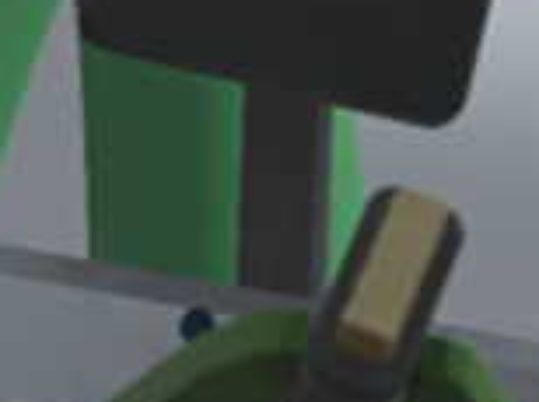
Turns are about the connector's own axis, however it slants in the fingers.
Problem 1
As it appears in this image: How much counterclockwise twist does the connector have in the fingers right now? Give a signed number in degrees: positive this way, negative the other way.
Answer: -12.4

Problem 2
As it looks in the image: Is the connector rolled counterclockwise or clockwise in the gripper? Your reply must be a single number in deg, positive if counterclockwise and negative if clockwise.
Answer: -12.4

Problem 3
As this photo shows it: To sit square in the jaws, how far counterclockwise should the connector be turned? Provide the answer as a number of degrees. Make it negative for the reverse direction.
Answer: 12.4

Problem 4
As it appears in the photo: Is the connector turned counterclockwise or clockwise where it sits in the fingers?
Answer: clockwise
